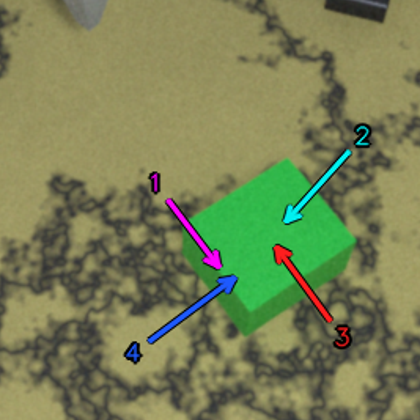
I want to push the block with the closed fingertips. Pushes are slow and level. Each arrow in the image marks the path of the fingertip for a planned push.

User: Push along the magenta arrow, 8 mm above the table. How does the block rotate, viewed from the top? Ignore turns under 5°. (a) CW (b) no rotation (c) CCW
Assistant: c
